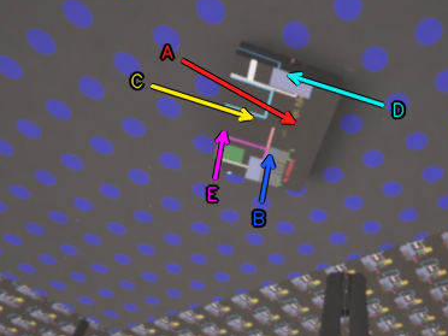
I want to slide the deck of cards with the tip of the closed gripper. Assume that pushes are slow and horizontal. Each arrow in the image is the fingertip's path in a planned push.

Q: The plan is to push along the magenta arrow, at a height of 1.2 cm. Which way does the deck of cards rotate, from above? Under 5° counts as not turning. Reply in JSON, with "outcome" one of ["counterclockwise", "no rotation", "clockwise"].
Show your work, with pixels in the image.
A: The push goes from (215, 178) to (223, 132).
In the image, it goes mostly up.
The center of mass is at (274, 125).
The push's line passes left of the center of mass.
Pushing up, left of the center of mass, turns it clockwise.
Answer: {"outcome": "clockwise"}
